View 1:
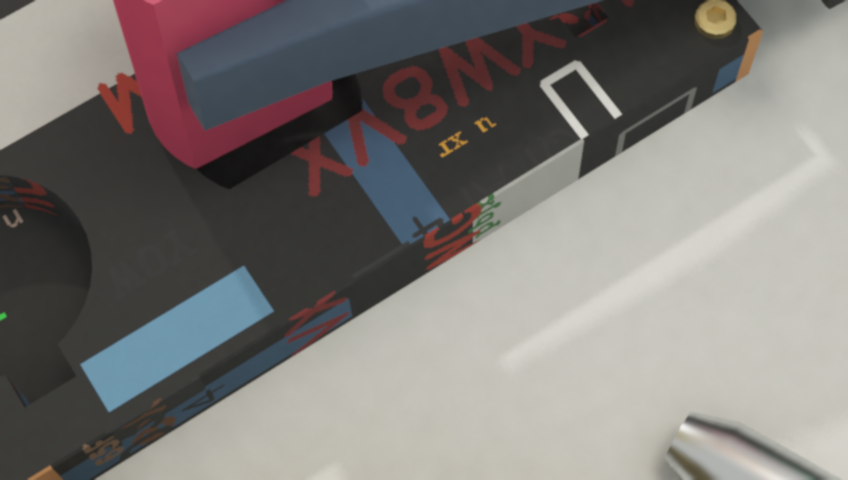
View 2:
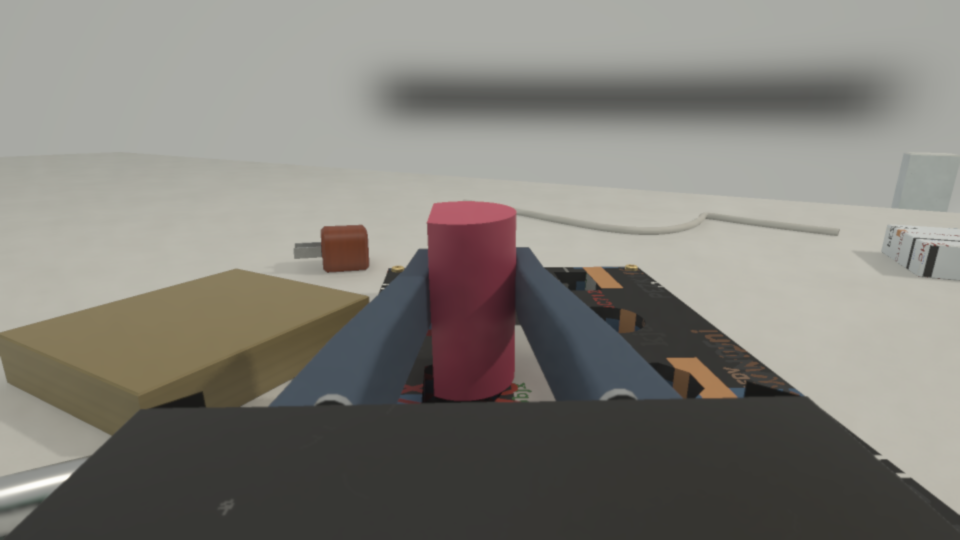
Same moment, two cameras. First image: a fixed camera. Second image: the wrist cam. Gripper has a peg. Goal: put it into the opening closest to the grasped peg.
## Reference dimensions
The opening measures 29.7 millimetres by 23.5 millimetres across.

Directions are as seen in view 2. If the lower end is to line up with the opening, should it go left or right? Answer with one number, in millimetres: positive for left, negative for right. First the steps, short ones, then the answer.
Lower end at (465, 373), opening at (452, 384)
Gap along the axis ≈ 2.3 mm
Pushed straight in, it lands at (465, 380)
Its miss has a component of 12.7 px right
Scale that way ≈ 3.43 px/mm
Offset = 12.7 / 3.43 = 3.7 mm
Final answer: 3.7
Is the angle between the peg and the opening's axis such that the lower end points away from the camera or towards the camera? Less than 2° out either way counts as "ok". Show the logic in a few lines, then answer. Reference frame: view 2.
If it were straight, the peg would be seen about 63° from end-on
It's seen about 60° from end-on
Its rear end leans 63 - 60 = 3° towards the camera, so its lower end points away from the camera
Final answer: away
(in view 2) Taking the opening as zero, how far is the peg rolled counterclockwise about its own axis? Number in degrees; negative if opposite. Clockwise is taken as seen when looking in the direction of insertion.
-3
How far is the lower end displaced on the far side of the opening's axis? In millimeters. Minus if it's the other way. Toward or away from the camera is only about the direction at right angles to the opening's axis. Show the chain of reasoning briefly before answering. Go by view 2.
View 2: lower end at (465, 373), opening at (452, 384)
View 1: lower end at (238, 92), opening at (267, 108)
Let g be the gap along the axis, d the offset away from view 2's camera, and s the offset to the right in view 2
s ≈ 3.7 mm
In view 2 it looks 3.3 mm out along the axis: 0.88 g + 0.48 d - 0.01 s = 3.3
In view 1 it looks -3.7 mm across the axis (right is positive): -0.96 d - 0.29 s = -3.7
Solving: g = 2.3 mm, d = 2.7 mm
Final answer: 2.7
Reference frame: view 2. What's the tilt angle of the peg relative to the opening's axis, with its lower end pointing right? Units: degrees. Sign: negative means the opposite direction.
1
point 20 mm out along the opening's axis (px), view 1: (251, 45)
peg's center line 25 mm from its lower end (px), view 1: (224, 9)
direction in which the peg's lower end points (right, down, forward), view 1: [-0.02, 0.38, 0.92]
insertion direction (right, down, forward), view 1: [0.03, 0.38, 0.92]
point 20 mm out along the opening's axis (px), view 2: (452, 320)
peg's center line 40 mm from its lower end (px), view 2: (462, 241)
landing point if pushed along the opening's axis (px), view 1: (240, 99)
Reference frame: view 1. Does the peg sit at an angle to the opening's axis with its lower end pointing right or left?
left
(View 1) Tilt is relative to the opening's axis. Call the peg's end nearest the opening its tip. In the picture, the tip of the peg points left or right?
left
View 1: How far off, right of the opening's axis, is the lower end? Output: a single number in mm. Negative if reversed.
-3.7
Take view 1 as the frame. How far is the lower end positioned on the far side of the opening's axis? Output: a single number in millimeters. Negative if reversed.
2.8
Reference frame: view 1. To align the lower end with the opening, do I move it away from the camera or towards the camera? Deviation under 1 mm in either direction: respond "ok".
towards
